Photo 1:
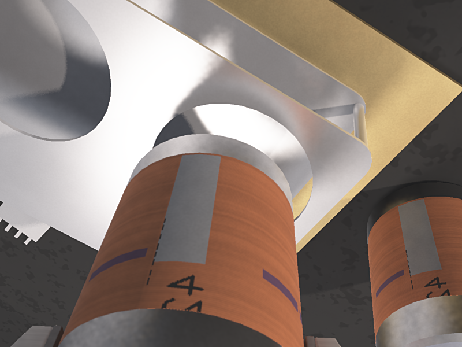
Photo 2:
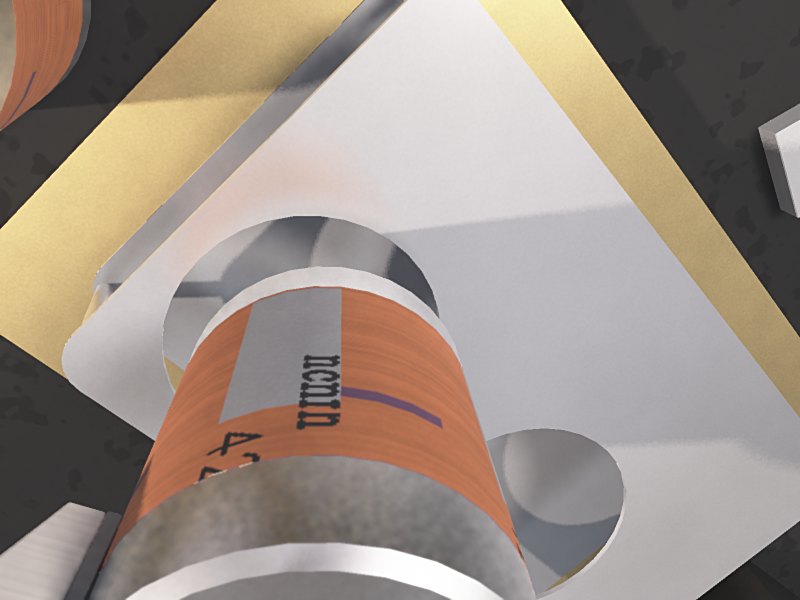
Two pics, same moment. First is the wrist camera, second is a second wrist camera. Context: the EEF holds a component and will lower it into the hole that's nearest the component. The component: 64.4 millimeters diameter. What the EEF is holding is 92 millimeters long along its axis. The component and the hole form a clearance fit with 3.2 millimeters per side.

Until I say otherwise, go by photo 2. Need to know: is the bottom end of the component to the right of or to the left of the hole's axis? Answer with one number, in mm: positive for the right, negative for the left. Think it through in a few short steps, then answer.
Leading end at (327, 391), hole at (306, 347)
Gap along the axis ≈ 17.7 mm
Pushed straight in, it lands at (320, 355)
Its miss has a component of 12.3 px to the right
Scale that way ≈ 3.93 px/mm
Offset = 12.3 / 3.93 = 3.1 mm
So: 3.1
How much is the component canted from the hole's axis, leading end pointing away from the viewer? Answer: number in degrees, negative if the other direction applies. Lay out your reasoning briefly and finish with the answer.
Leading end at (327, 391)
50 mm back along its center line: (322, 533)
If it were straight, that would be at (358, 541)
The difference has a component of 14.2 px toward the viewer
At about 4.32 px/mm, that's 14.2 / 4.32 = 3.3 mm
Its tail end leans asin(3.3 / 50) = 4° that way, so its leading end points away from the viewer
So: 4
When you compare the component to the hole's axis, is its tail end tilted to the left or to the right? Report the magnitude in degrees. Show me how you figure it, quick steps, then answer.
Leading end at (327, 391)
50 mm back along its center line: (322, 533)
If it were straight, that would be at (358, 541)
The difference has a component of 33.8 px to the left
At about 5.76 px/mm, that's 33.8 / 5.76 = 5.9 mm
Its tail end leans asin(5.9 / 50) = 7° that way, so its leading end points to the right
So: left, 7°
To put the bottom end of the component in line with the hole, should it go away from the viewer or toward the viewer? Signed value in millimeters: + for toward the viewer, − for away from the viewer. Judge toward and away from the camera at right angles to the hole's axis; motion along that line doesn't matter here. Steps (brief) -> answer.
Photo 2: leading end at (327, 391), hole at (306, 347)
Photo 1: leading end at (210, 201), hole at (229, 178)
Let g be the gap along the axis, d the offset away from photo 2's camera, and s the offset to the right in photo 2
s ≈ 3.1 mm
In photo 2 it looks 11.1 mm out along the axis: 0.49 g + 0.87 d - 0.01 s = 11.1
In photo 1 it looks 10.8 mm out along the axis: 0.62 g - 0.59 d + 0.52 s = 10.8
Solving: g = 17.6 mm, d = 2.9 mm
So: 2.9
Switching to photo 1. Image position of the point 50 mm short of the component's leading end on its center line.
(192, 308)
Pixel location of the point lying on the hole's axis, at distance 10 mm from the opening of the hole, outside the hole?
(224, 193)
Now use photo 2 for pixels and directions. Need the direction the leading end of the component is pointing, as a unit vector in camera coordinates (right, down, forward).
[-0.07, -0.38, 0.92]
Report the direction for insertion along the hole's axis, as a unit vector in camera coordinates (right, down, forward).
[-0.19, -0.42, 0.89]
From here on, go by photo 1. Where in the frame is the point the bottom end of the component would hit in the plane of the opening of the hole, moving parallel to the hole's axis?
(219, 175)
